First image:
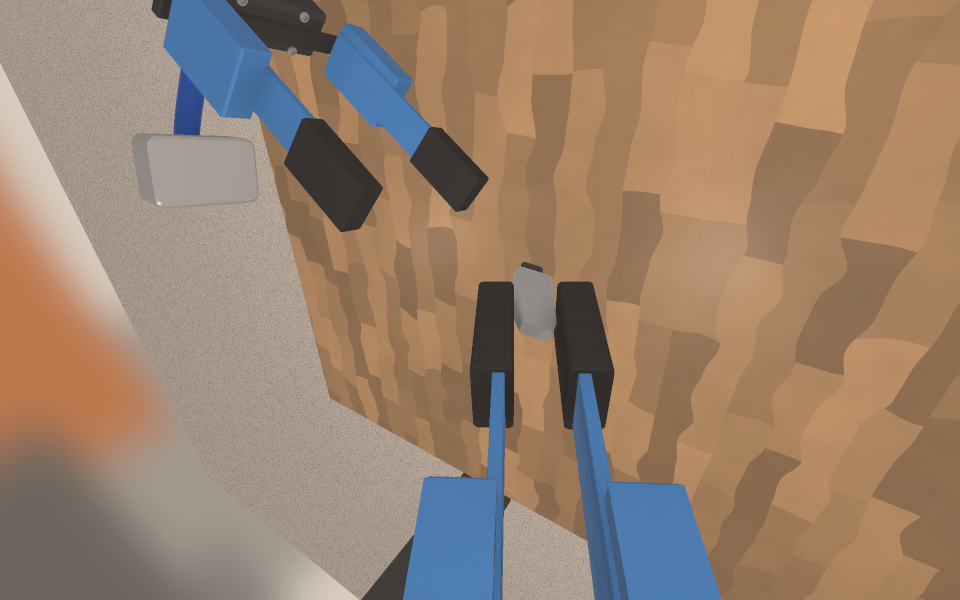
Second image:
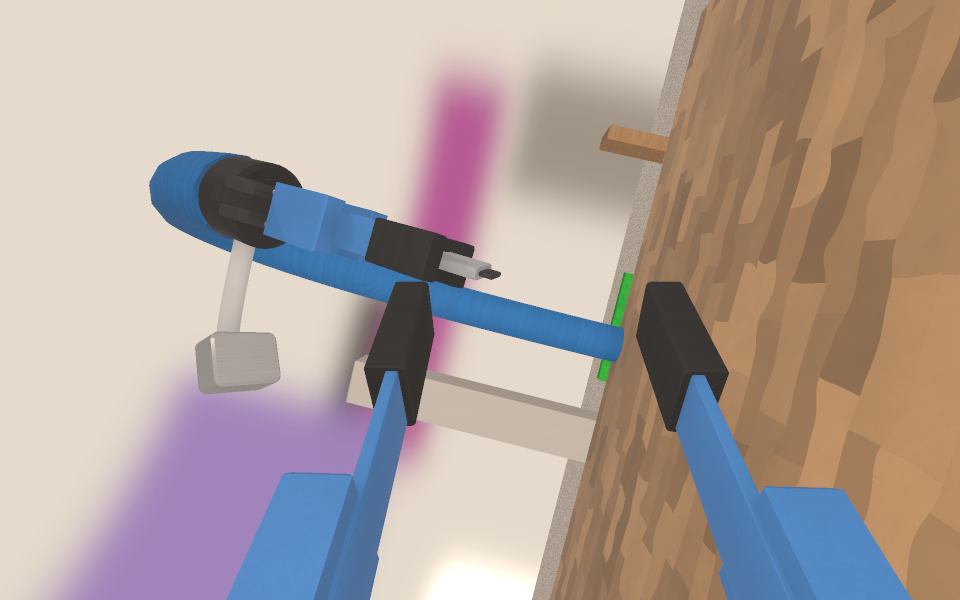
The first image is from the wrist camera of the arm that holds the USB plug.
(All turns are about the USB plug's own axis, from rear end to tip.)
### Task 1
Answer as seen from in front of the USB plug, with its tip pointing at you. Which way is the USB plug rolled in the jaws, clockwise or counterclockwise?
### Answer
counterclockwise

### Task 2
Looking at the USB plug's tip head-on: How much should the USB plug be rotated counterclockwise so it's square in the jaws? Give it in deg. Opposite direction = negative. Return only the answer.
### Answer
-20.3

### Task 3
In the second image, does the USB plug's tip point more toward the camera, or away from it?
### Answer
toward
